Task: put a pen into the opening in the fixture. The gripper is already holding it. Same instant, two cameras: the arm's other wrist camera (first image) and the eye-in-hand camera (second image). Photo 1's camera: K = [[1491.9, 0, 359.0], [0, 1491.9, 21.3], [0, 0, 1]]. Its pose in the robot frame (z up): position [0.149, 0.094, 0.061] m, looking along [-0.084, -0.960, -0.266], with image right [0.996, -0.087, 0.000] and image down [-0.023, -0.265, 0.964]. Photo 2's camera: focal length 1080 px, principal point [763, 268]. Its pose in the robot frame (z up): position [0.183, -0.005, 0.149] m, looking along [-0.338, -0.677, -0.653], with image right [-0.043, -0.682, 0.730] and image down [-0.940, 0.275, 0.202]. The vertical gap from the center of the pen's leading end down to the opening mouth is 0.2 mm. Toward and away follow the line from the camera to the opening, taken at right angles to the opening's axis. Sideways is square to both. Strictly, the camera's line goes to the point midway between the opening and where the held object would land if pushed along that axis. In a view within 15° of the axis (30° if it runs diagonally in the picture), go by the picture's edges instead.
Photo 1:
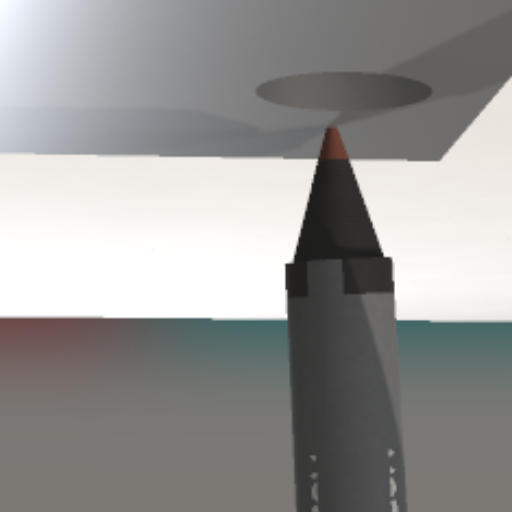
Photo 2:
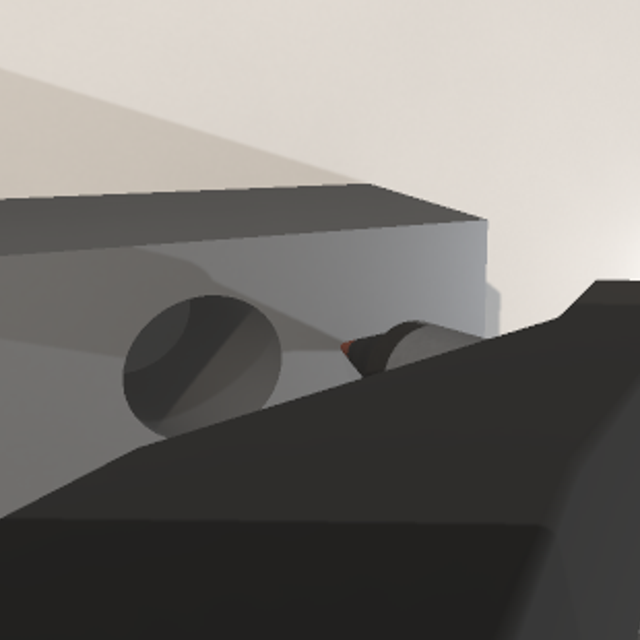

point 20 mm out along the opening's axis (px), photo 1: [343, 313]
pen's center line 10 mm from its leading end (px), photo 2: [392, 362]
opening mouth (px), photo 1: [344, 92]
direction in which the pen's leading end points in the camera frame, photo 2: [-0.78, -0.13, 0.61]
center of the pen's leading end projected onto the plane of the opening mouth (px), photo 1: [331, 125]
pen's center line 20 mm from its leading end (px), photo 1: [342, 328]
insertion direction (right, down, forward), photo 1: [0.00, -0.96, 0.27]
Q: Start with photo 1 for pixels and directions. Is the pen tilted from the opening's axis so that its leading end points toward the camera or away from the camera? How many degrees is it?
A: toward, 4.2°
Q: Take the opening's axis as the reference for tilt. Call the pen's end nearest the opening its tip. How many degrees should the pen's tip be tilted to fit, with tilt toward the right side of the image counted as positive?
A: 3.2°
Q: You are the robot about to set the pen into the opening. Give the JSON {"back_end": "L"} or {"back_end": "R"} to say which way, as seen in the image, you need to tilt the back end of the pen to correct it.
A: {"back_end": "L"}
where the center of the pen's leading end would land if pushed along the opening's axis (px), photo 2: [343, 346]
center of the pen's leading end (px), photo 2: [344, 346]
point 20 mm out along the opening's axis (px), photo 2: [288, 423]
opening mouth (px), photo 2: [206, 368]
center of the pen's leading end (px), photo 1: [331, 127]
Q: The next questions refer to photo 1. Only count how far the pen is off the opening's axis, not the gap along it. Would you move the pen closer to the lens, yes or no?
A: Yes
